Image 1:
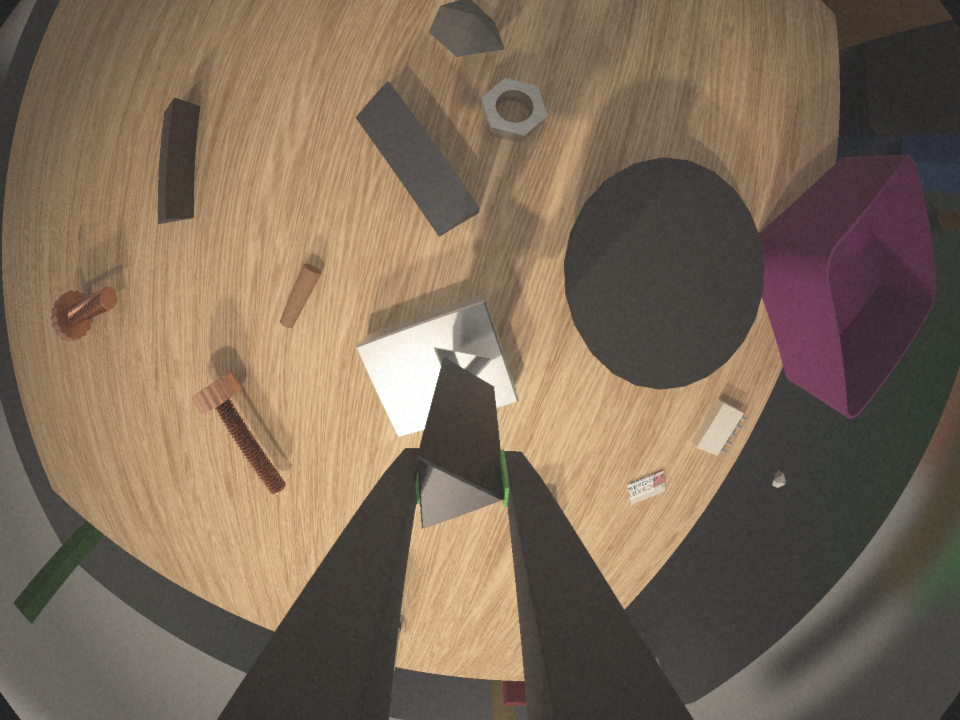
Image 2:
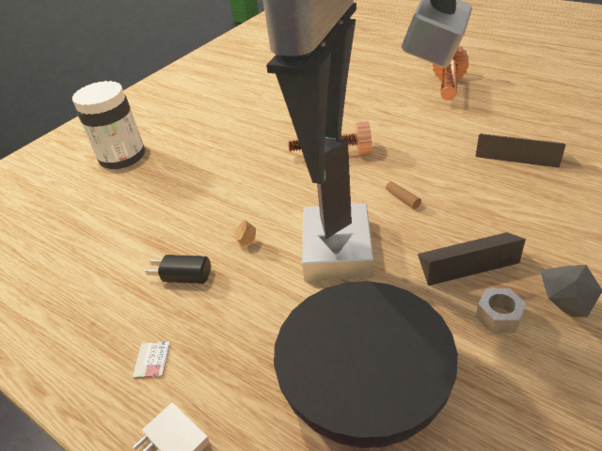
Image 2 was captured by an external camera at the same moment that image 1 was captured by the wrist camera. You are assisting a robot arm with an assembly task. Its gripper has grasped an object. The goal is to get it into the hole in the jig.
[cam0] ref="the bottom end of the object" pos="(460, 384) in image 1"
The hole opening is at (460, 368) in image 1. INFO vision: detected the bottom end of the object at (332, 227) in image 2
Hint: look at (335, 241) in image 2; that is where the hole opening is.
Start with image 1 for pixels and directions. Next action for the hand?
Roll the object 21 degrees anticlockwise, as seen from its tail end. Move the object 1 mm to the left and 2 mm toward the viewer. Then push it straight in.

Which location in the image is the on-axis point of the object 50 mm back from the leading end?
(454, 434)

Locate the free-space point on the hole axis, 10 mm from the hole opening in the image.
(459, 375)

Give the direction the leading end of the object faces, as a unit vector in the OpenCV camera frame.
[-0.01, -0.33, 0.94]

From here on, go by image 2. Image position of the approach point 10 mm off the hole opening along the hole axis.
(335, 233)

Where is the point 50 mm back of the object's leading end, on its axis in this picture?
(329, 182)

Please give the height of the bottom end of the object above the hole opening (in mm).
18 mm

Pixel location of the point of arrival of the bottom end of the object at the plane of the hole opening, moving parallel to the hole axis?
(333, 241)

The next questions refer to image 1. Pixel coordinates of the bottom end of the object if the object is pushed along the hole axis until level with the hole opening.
(461, 371)
